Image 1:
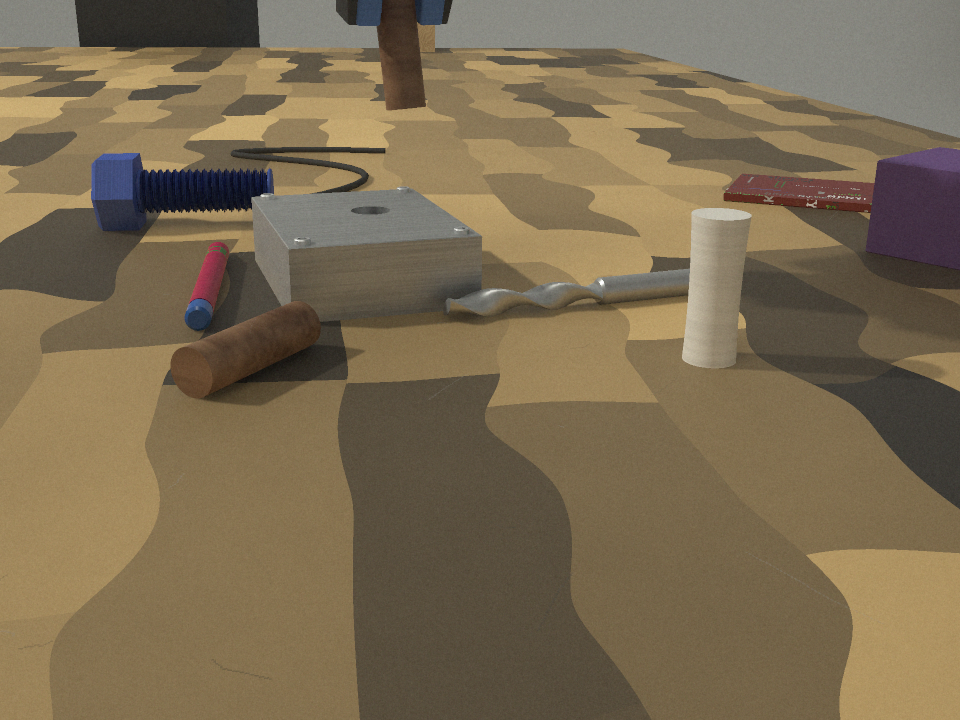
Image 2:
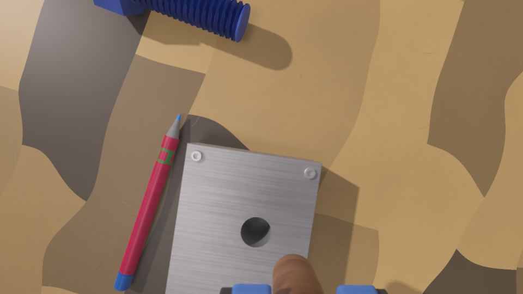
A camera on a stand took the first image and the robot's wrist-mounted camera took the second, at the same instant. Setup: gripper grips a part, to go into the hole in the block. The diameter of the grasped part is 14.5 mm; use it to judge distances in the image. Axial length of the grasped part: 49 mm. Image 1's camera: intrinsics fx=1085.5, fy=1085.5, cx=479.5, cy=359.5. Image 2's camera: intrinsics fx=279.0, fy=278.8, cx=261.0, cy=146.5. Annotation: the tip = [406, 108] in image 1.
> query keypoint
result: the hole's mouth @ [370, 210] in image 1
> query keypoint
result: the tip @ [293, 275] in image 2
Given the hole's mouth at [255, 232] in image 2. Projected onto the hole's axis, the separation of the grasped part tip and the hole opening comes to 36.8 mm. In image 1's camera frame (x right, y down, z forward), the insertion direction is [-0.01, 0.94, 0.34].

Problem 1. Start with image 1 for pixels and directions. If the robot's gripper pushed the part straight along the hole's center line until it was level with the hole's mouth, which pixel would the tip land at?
[407, 208]
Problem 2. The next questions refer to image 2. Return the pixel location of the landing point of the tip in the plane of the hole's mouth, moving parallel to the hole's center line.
[283, 238]
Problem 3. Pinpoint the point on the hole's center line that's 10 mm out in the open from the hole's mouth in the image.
[255, 239]
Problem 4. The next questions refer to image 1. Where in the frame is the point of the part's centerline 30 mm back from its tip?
[396, 22]
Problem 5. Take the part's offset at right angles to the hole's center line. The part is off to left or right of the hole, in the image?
Right
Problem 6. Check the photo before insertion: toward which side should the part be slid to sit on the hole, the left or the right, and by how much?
The left, 13.6 mm
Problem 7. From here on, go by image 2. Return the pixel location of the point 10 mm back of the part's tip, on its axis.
[295, 286]
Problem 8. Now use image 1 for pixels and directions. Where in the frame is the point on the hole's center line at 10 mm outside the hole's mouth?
[370, 183]
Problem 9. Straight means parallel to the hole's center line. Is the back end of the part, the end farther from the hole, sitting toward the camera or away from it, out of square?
Away from it
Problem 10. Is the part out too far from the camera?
Yes
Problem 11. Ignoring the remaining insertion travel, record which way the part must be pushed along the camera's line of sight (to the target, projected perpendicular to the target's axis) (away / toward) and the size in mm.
Toward, 2.2 mm
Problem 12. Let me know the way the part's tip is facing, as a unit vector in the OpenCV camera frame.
[0.10, 0.97, 0.24]
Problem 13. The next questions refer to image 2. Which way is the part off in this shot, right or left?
It's off to the right.
